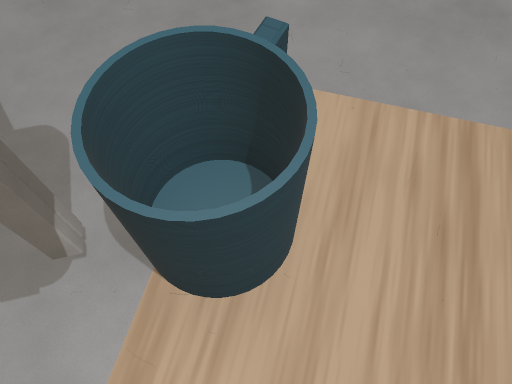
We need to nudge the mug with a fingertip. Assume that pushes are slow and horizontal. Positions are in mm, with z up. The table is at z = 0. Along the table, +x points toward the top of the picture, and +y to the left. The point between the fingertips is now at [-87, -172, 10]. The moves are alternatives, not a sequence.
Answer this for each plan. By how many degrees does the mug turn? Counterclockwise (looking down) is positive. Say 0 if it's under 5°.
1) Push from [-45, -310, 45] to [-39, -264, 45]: 23
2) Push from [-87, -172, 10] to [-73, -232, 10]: 0
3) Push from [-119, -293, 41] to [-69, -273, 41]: 14
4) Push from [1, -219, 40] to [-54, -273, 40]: -27
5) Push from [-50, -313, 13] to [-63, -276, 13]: 0
